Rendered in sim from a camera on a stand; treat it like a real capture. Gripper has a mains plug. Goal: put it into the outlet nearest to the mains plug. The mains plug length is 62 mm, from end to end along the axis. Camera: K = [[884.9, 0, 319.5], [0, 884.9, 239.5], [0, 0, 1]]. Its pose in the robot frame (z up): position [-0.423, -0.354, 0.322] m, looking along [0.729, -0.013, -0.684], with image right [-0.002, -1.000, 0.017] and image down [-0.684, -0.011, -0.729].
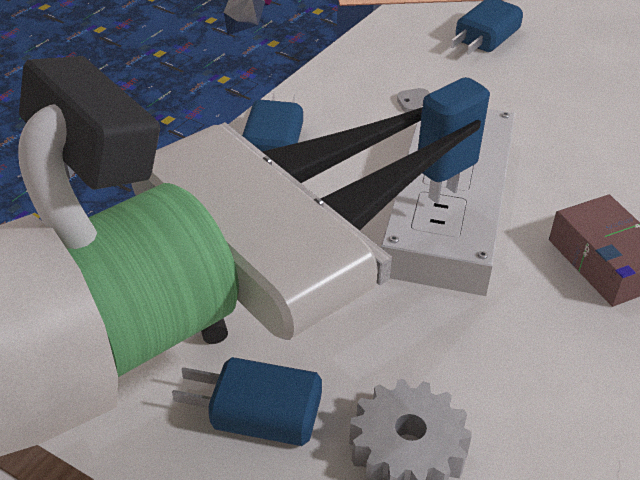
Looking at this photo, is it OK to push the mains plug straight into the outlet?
Not yet. Twist the mains plug 37 degrees anticlockwise, as seen from its upper end. Then guide it straight in.

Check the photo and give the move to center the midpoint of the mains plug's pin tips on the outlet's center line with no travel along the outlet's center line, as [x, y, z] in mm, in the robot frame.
[0.0, 0.3, 0.0]

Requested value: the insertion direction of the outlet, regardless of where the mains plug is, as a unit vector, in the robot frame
[0.00, 0.00, -1.00]
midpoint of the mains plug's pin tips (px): [442, 195]
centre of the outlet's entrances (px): [439, 213]
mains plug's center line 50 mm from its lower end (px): [454, 113]
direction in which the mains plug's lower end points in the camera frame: [-0.02, 0.73, 0.68]
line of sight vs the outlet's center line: 49 degrees

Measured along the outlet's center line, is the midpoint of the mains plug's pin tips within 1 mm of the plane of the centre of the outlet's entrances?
no
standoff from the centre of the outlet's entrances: 12.3 mm
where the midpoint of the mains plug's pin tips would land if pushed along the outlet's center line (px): [439, 213]
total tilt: 0 degrees
